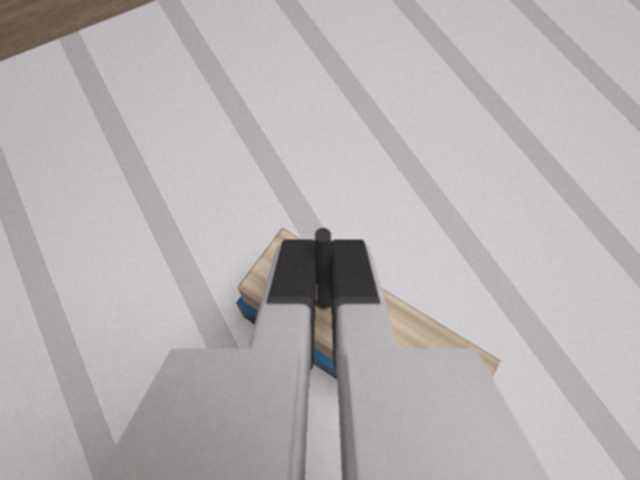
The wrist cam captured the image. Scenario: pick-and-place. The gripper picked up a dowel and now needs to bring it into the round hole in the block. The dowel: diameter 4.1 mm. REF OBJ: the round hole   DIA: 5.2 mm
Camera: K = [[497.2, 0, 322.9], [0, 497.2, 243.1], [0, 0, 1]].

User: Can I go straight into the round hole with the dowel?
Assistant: Not yet. Swing the dowel's top 8° toward the camera, pivoting on its tip. Move the dowel 1 mm away from the camera. Then push it straight in.

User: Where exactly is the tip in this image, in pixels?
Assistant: (323,302)

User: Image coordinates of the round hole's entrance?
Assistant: (323,302)

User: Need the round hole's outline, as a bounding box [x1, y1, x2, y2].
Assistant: [315, 294, 331, 310]

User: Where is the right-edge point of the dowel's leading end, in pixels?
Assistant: (330,302)

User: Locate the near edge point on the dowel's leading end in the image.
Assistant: (323,309)

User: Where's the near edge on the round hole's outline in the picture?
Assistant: (323,310)

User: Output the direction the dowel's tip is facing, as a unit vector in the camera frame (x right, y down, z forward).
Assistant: [0.00, 0.51, 0.86]

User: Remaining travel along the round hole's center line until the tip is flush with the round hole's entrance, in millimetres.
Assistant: 5 mm

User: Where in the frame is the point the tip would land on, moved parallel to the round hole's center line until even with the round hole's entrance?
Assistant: (323,307)

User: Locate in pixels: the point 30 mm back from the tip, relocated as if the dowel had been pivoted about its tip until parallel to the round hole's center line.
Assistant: (323,269)
